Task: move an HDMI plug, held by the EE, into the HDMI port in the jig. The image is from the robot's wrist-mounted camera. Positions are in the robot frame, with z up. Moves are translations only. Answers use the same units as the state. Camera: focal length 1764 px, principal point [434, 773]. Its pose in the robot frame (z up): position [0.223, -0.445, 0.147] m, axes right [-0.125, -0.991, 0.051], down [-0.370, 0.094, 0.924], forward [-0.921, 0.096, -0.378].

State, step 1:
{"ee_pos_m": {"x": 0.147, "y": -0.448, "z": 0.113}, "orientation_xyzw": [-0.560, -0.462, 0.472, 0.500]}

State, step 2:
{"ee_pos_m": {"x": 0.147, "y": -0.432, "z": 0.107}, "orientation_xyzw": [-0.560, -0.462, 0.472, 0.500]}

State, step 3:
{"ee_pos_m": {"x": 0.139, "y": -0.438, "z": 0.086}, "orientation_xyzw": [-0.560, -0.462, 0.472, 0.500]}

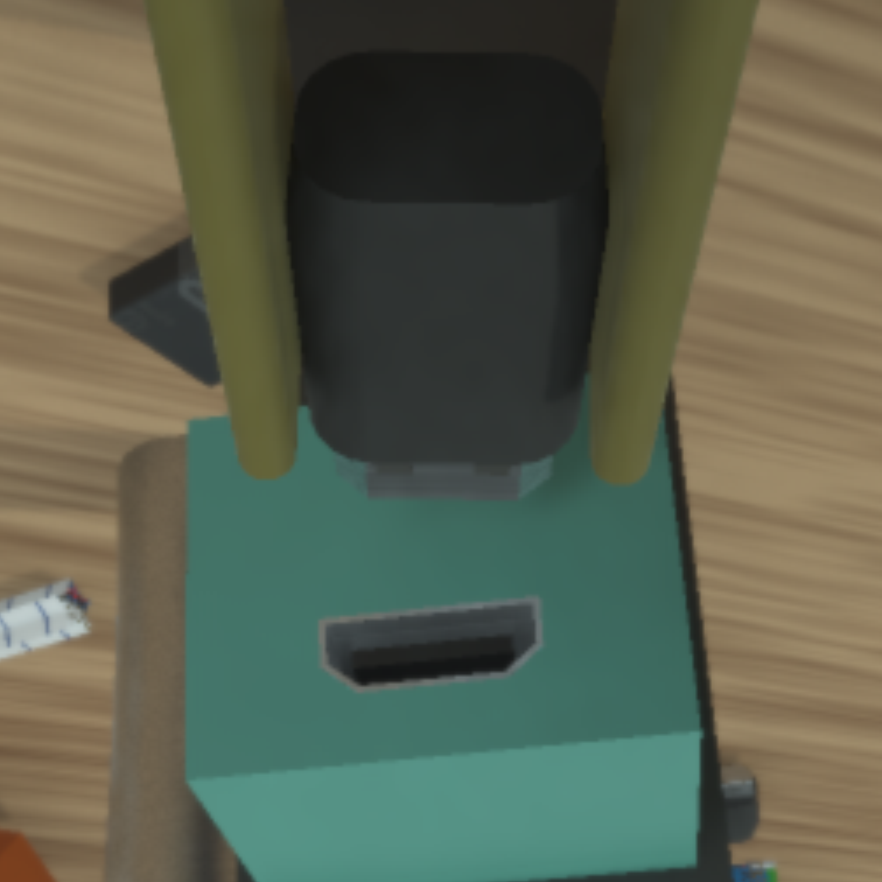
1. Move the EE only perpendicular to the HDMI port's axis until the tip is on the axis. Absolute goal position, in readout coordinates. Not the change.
{"x": 0.139, "y": -0.436, "z": 0.094}
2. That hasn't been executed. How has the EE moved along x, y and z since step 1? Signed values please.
{"x": -0.008, "y": 0.010, "z": -0.027}
